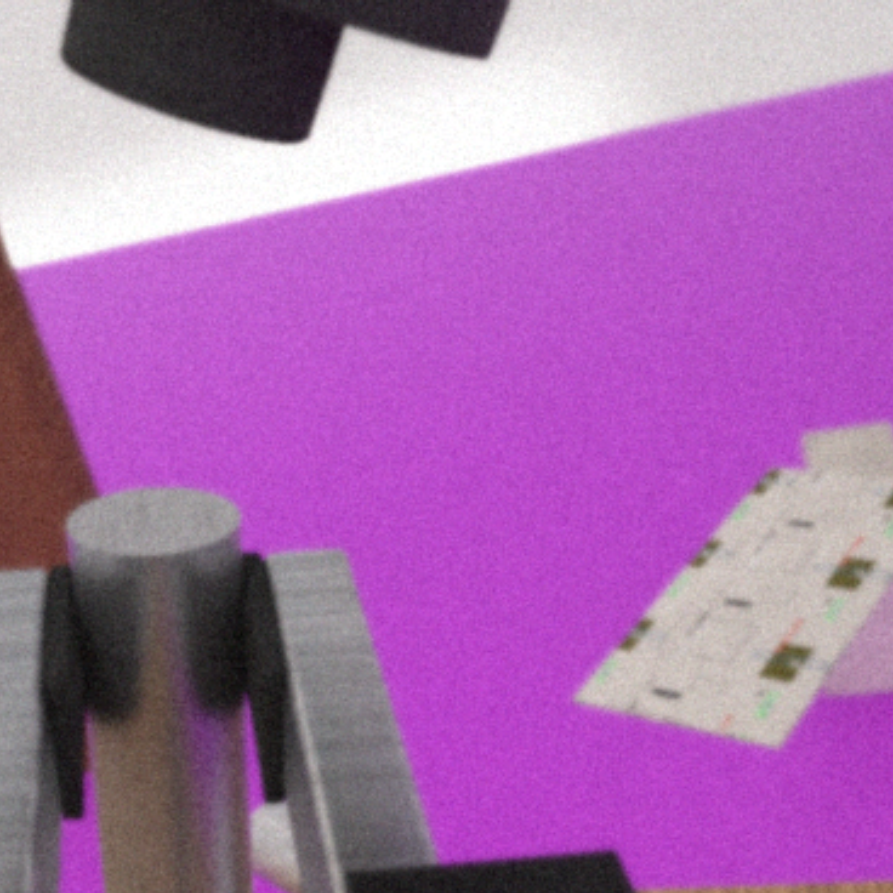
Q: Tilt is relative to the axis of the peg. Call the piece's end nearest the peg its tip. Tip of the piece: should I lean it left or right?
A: Right.
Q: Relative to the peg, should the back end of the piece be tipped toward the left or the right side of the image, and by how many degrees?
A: Toward the left side, 19 degrees
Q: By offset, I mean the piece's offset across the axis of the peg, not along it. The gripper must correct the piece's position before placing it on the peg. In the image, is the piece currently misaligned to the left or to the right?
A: To the right
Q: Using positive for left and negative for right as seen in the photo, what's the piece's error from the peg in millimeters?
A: -4.8 mm
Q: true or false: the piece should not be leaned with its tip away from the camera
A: true
